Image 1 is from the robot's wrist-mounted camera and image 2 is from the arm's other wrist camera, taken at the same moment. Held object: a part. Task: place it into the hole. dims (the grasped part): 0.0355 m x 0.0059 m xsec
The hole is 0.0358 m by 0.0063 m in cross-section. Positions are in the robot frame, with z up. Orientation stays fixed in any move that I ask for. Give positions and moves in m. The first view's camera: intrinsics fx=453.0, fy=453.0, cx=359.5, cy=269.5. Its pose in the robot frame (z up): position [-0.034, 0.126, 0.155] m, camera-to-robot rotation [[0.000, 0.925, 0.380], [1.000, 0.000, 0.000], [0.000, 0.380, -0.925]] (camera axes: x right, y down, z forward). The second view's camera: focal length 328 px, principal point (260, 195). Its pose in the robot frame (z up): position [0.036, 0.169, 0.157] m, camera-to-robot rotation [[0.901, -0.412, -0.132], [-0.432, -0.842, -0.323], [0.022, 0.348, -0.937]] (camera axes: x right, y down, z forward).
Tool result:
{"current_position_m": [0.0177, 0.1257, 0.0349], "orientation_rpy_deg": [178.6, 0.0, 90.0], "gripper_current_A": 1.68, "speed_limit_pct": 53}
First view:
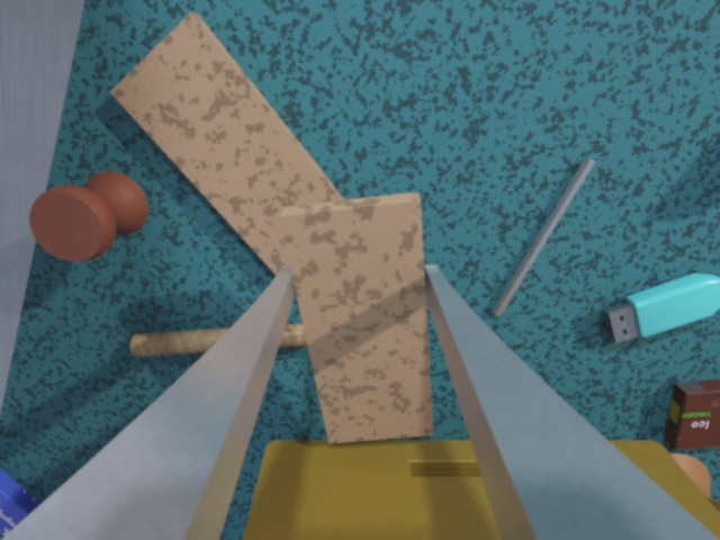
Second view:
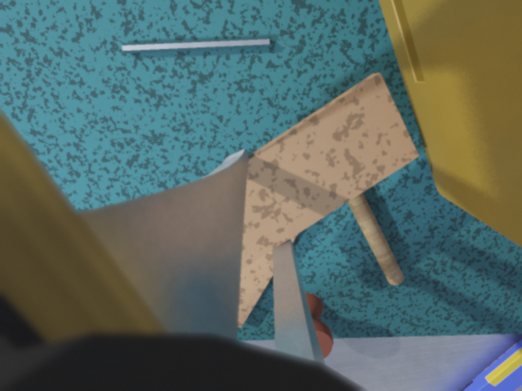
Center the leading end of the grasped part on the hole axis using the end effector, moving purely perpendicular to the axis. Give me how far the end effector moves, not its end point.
[0.0000, 0.0276, 0.0080]
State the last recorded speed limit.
53%
